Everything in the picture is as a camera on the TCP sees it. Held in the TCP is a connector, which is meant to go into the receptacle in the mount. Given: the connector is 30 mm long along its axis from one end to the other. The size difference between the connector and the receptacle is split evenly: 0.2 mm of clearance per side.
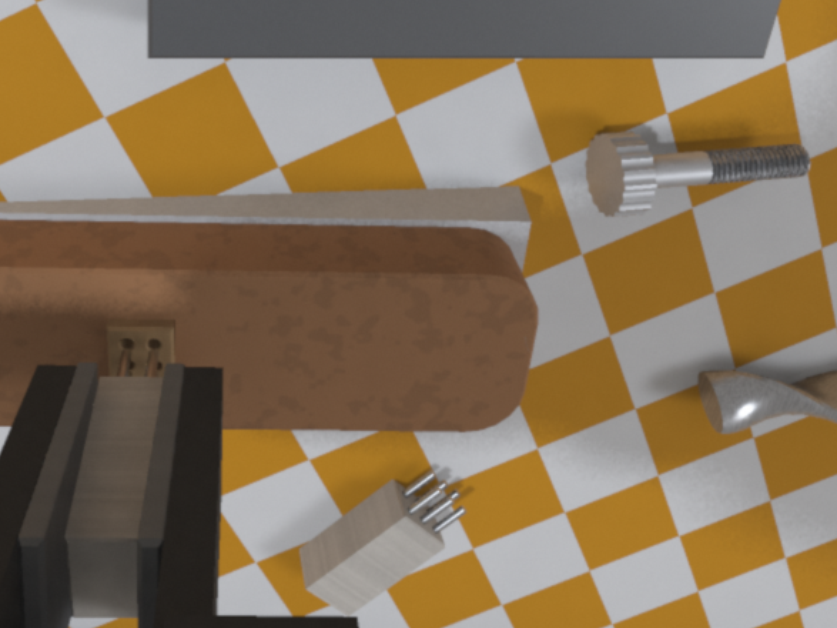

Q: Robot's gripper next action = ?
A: It's lined up and straight, so push it straight in.

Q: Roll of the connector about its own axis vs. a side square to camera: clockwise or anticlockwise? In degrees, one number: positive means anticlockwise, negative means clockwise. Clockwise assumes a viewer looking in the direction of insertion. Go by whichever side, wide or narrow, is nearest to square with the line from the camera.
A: 9

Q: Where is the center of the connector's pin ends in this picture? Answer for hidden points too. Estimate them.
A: (140,374)

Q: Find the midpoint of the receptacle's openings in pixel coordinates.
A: (141,366)

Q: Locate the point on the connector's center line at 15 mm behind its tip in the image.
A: (126,464)

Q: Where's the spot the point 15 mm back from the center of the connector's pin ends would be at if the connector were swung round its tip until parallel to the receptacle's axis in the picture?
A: (126,465)

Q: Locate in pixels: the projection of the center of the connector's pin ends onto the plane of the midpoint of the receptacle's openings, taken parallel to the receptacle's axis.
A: (142,366)

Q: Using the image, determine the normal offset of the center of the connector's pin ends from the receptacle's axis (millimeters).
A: 0.1
